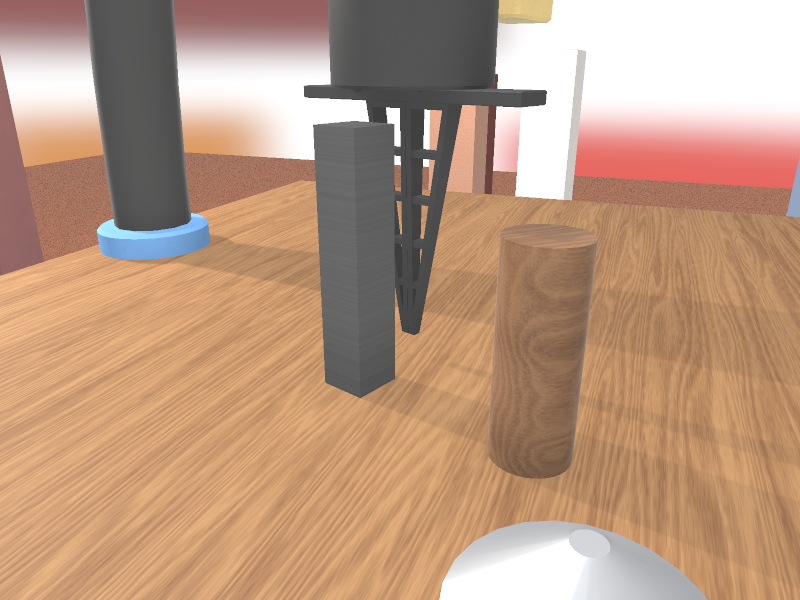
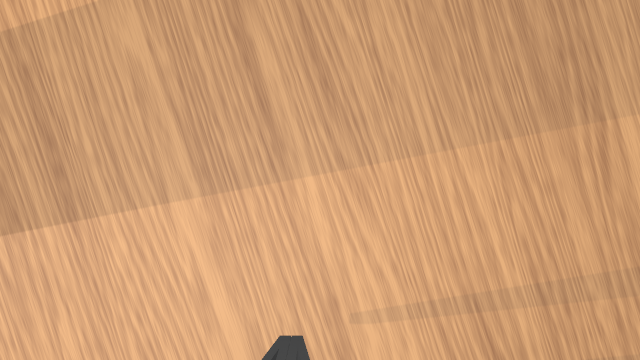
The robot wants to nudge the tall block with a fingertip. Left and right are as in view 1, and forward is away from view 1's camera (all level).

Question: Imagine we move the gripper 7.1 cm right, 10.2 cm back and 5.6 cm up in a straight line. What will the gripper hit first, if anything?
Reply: The wooden cylinder
